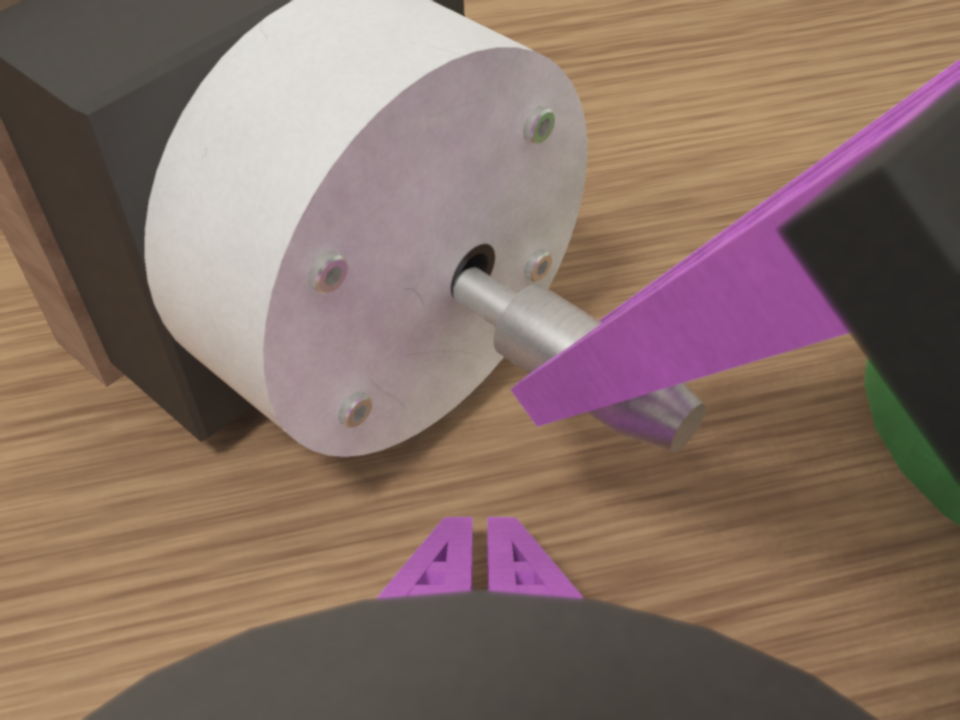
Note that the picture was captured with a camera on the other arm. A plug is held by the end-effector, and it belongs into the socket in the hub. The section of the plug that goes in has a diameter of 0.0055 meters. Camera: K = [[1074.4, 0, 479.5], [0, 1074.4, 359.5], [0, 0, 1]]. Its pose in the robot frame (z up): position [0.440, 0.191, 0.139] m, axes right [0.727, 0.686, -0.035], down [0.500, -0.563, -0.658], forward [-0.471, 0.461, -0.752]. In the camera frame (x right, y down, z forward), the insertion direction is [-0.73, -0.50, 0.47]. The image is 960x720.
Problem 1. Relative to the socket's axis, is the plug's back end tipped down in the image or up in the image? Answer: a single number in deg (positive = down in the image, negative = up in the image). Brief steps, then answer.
Tip at x=462, y=282
30 mm back along its center line: x=630, y=390
If it were straight, that would be at x=630, y=390
The difference has a component of 0.0 px down in the image
At about 7.78 px/mm, that's 0.0 / 7.78 = 0.0 mm
Its back end leans asin(0.0 / 30) = 0° that way
Answer: 0

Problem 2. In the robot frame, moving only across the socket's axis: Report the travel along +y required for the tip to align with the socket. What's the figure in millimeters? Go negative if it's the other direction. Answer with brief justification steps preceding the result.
Move down in the image ≈ -1.9 mm, along [0.00, -0.82, -0.58]
Move farther from the camera ≈ 1.2 mm, along [0.00, 0.58, -0.82]
y: -1.9 × -0.82 + 1.2 × 0.58 = 2.3 mm
Answer: 2.3

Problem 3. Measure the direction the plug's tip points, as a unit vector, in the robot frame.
[-1.00, 0.00, 0.00]

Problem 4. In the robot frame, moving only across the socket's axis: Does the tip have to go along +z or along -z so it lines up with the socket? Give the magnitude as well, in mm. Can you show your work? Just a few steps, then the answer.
Move down in the image ≈ -1.9 mm, along [0.00, -0.82, -0.58]
Move farther from the camera ≈ 1.2 mm, along [0.00, 0.58, -0.82]
z: -1.9 × -0.58 + 1.2 × -0.82 = 0.1 mm
Answer: 0.1 mm +z

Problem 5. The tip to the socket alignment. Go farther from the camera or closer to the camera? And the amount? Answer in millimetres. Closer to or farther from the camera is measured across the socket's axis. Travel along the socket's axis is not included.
1.2 mm farther

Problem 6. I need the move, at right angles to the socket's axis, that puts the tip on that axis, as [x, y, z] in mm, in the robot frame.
[0.0, 2.3, 0.1]

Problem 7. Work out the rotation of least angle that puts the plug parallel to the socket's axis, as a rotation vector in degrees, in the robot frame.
[0, 0, 0]

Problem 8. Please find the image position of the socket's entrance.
x=473, y=272

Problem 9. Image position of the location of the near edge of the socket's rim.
x=463, y=266

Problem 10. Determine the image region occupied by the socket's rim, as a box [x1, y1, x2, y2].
[457, 252, 488, 292]

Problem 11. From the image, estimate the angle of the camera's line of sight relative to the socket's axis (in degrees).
59

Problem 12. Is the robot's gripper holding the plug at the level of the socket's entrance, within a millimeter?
Yes

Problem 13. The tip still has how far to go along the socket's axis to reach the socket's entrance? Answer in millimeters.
0.2 mm

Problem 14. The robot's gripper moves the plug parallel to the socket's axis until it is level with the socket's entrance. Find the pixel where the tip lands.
x=462, y=281

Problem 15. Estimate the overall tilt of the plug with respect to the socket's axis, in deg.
0
